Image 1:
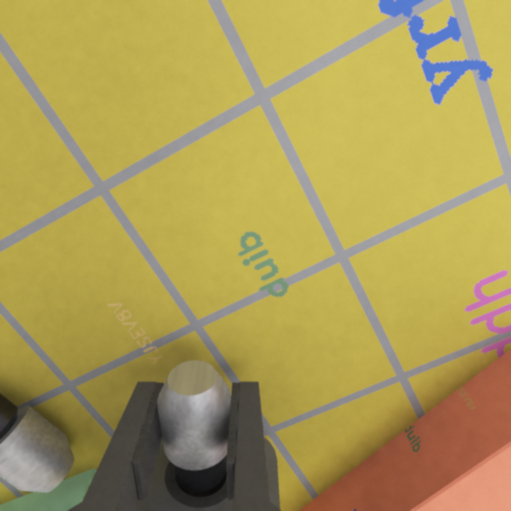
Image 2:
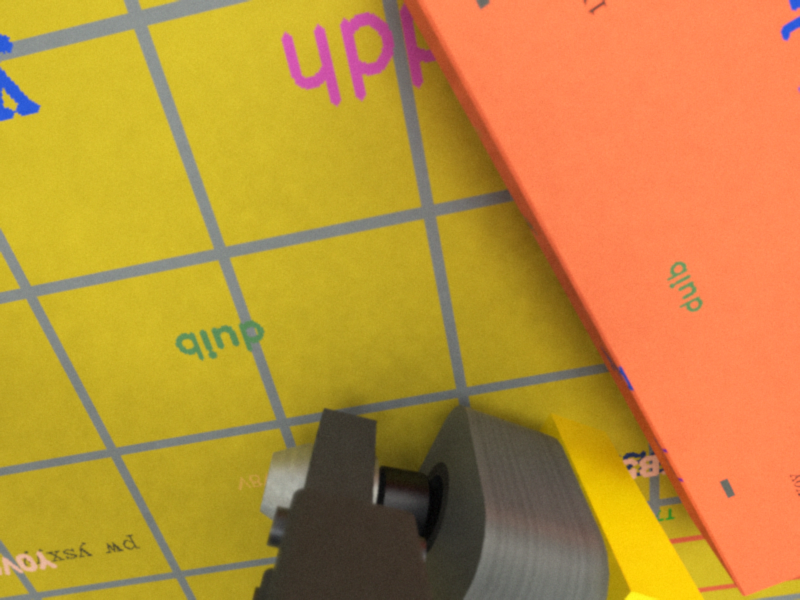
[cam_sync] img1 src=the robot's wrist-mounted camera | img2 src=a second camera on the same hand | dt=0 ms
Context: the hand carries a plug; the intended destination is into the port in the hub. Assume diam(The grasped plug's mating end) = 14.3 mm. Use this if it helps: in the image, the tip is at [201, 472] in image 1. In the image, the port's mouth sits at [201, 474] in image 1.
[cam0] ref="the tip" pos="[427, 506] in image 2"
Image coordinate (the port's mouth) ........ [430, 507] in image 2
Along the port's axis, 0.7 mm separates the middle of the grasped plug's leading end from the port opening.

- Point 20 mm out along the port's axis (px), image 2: [347, 482]
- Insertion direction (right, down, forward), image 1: [-0.09, 0.92, 0.39]
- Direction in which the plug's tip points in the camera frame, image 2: [0.96, 0.23, 0.19]
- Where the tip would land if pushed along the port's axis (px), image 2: [430, 507]
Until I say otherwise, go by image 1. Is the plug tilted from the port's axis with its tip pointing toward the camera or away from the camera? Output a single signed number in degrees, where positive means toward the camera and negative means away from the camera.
-5
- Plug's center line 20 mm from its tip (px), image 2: [341, 493]
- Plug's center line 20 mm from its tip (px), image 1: [196, 423]
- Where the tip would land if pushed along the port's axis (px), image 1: [201, 474]
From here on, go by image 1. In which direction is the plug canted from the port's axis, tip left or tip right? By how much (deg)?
Right, 5°
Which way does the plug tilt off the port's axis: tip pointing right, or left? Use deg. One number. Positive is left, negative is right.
-5
